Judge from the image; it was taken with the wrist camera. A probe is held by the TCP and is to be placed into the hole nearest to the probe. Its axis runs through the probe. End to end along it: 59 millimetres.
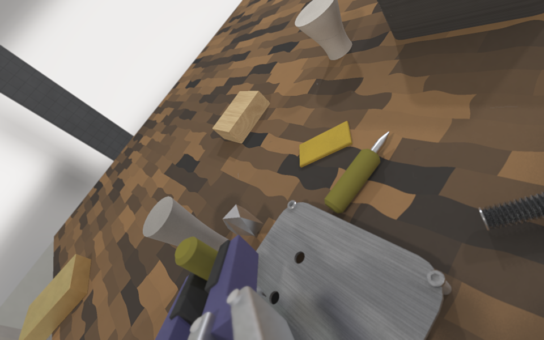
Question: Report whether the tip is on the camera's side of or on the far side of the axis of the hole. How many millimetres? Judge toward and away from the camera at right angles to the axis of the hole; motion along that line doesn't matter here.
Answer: 3 mm to the far side

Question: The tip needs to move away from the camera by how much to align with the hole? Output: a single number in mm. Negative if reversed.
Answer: -3

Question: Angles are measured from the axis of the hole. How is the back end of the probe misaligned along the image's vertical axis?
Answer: Tilted up

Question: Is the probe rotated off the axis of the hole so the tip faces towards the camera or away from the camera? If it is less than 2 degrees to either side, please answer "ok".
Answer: ok

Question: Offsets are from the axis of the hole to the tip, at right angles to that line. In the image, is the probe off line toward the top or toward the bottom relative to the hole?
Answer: Toward the bottom

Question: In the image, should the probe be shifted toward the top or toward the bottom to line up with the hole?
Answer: Toward the top
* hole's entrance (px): (274, 297)
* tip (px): (265, 296)
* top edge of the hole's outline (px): (276, 291)
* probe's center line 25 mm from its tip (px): (235, 278)
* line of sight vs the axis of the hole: 41.8 degrees
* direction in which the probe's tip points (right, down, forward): [0.59, 0.59, 0.56]
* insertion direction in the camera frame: [0.60, 0.54, 0.59]
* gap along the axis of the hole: 3 mm
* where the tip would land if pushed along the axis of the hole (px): (269, 297)
